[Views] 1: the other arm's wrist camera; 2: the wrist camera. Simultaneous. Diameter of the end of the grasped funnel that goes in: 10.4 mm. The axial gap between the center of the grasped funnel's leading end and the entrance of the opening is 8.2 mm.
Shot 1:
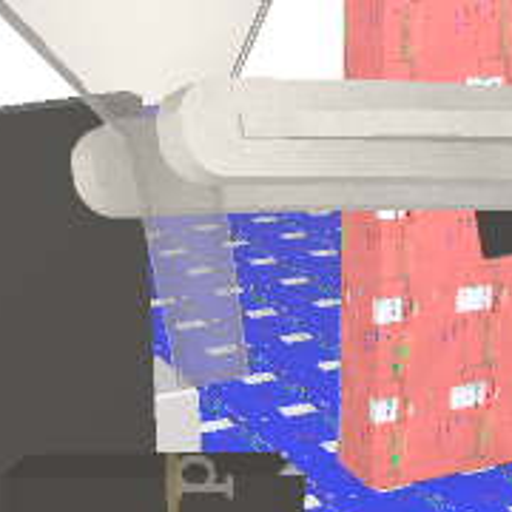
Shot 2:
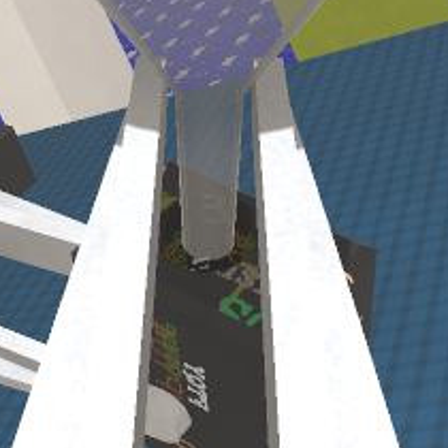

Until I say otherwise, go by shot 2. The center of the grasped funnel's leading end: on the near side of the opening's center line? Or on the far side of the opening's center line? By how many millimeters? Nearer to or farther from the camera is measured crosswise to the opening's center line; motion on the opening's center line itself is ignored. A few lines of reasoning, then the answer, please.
Shot 2: tip at (208, 243), opening at (207, 231)
Shot 1: tip at (213, 382), opening at (142, 453)
Let g be the gap along the axis, d the offset away from shot 2's camera, and s the offset to the right in shot 2
s ≈ 0.0 mm
In shot 2 it looks -2.1 mm out along the axis: 0.69 g + 0.73 d = -2.1
In shot 1 it looks 8.1 mm out along the axis: 1.0 g = 8.1
Solving: g = 8.1 mm, d = -10.5 mm
Final answer: 10.5 mm to the near side

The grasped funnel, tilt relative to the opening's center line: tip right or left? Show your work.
Tip at (208, 243)
30 mm back along its center line: (209, 86)
If it were straight, that would be at (196, 103)
The difference has a component of 15.0 px right
At about 6.81 px/mm, that's 15.0 / 6.81 = 2.2 mm
Its tail end leans asin(2.2 / 30) = 4° that way, so its tip points left
Final answer: left

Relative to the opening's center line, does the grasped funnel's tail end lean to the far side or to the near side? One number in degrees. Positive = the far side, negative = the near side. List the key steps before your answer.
If it were straight, the grasped funnel would be seen about 43° from end-on
It's seen about 51° from end-on
Its tail end leans 51 - 43 = 8° to the far side, so its tip points to the near side
Final answer: +8
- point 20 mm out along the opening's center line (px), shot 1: (141, 274)
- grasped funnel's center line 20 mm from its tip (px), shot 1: (184, 213)
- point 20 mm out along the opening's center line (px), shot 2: (199, 148)
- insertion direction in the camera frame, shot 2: [0.07, 0.81, 0.58]
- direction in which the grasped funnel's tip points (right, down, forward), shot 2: [0.01, 0.89, 0.46]
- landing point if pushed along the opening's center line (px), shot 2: (210, 276)
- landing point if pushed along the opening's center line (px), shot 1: (214, 453)

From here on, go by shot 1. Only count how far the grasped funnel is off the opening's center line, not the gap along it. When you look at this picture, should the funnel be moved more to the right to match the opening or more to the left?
left

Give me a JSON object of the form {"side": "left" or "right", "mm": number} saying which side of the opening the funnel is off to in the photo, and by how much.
{"side": "right", "mm": 8.1}
